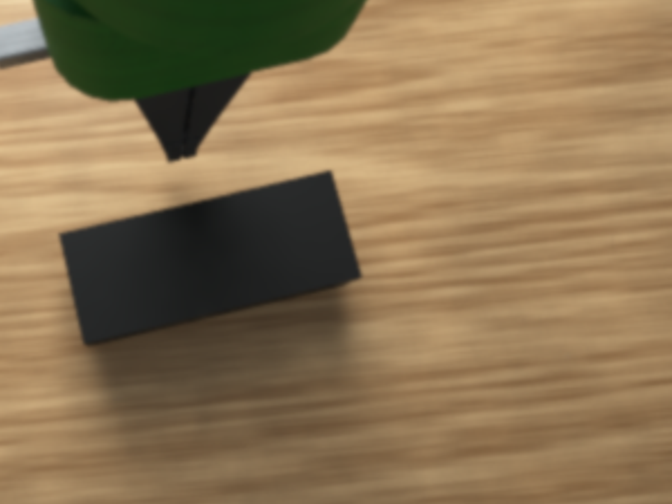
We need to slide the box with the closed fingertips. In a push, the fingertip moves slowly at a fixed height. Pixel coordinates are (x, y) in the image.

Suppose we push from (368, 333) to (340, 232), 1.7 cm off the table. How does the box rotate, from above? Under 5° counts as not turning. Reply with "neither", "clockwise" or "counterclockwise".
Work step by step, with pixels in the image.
In the image, it goes mostly up.
The center of mass is at (206, 261).
The push's line passes right of the center of mass.
Pushing up, right of the center of mass, turns it counterclockwise.
Answer: counterclockwise
